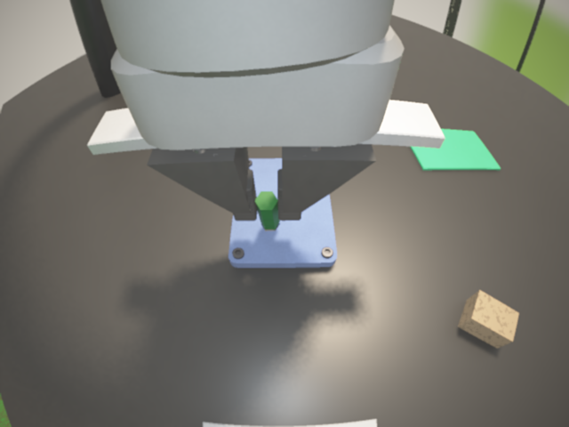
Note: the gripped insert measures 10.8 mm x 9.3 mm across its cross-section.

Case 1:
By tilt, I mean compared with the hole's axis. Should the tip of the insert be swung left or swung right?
It should be swung left.
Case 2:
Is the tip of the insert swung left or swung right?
It's swung right.
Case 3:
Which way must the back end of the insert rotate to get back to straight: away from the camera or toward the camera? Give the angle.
Away from the camera, 16°
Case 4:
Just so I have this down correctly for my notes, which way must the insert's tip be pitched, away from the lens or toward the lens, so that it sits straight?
Toward
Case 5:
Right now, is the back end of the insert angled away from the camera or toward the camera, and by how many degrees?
Toward the camera, 16 degrees
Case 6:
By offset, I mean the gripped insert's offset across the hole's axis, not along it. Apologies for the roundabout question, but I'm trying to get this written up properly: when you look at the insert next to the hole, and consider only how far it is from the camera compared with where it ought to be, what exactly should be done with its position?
Move it farther from the camera
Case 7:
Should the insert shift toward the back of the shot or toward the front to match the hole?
Toward the back
